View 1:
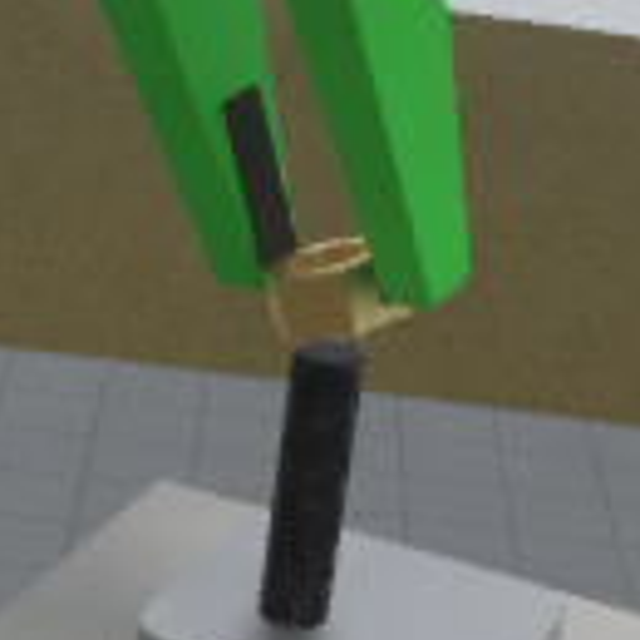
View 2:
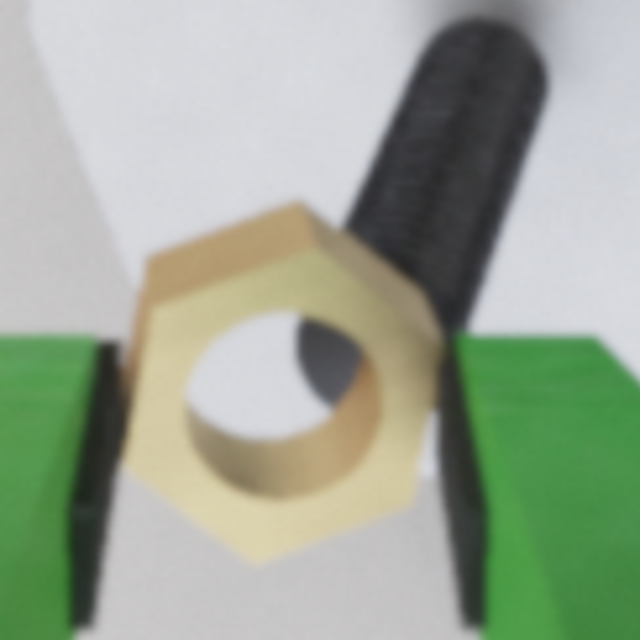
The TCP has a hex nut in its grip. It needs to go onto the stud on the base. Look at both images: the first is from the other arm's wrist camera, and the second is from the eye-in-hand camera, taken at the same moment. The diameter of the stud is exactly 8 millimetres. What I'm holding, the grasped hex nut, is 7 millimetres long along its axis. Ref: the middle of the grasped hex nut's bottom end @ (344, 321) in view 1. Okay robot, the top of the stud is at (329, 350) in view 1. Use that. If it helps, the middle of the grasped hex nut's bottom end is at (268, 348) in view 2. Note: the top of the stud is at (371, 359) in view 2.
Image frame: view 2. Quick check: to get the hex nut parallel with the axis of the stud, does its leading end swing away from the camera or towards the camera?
Towards

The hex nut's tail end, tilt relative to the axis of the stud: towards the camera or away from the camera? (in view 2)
Towards

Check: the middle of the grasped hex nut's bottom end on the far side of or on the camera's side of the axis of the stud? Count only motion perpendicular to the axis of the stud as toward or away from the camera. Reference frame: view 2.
Camera's side

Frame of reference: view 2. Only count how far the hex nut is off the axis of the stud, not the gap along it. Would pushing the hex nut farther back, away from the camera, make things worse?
No

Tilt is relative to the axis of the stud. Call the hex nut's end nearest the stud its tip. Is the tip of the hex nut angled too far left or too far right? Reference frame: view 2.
Too far left

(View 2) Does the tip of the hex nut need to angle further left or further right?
Further right

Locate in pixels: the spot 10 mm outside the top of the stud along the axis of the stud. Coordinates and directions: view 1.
(341, 257)

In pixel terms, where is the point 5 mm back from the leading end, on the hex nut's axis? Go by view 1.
(332, 274)

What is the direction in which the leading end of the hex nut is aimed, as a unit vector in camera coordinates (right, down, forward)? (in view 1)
[0.28, 0.91, 0.30]

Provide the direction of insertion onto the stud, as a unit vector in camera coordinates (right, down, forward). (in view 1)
[-0.06, 0.89, 0.45]

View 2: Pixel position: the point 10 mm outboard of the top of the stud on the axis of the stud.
(324, 478)

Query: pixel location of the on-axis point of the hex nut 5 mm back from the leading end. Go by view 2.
(280, 392)

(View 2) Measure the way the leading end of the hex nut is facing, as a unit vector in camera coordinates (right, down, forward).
[-0.10, -0.26, 0.96]

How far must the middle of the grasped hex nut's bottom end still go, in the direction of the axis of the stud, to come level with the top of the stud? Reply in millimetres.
4.9 mm

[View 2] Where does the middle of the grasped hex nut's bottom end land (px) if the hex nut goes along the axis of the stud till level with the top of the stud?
(293, 293)

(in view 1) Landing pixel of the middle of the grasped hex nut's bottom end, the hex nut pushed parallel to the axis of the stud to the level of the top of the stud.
(338, 367)
